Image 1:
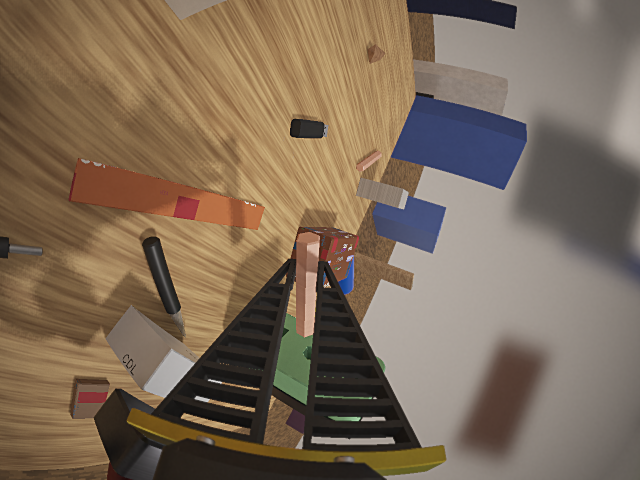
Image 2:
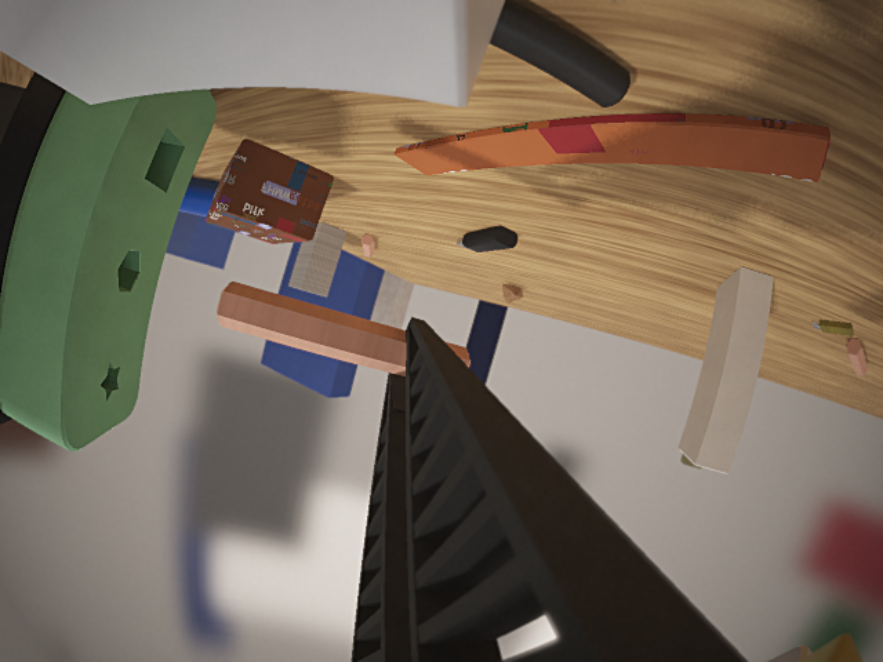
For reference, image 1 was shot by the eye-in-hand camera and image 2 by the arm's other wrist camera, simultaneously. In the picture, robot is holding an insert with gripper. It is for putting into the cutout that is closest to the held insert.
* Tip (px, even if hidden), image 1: (305, 330)
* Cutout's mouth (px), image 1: (312, 352)
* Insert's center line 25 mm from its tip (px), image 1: (306, 304)
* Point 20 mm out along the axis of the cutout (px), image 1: (313, 338)
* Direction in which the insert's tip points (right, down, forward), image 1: [-0.06, 0.85, 0.53]
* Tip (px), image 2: (223, 302)
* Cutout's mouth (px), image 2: (129, 271)
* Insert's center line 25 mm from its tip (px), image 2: (305, 326)
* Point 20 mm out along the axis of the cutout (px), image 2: (177, 285)
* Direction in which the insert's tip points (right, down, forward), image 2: [-0.92, -0.27, -0.29]
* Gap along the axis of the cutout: 41 mm
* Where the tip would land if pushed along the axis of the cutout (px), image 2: (112, 268)
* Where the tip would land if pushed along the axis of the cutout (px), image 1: (304, 362)
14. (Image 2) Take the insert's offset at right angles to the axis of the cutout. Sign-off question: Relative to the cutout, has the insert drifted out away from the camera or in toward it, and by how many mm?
In toward the camera, 11 mm
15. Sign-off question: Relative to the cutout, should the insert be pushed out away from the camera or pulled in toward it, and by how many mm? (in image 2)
Out away from the camera, 11 mm
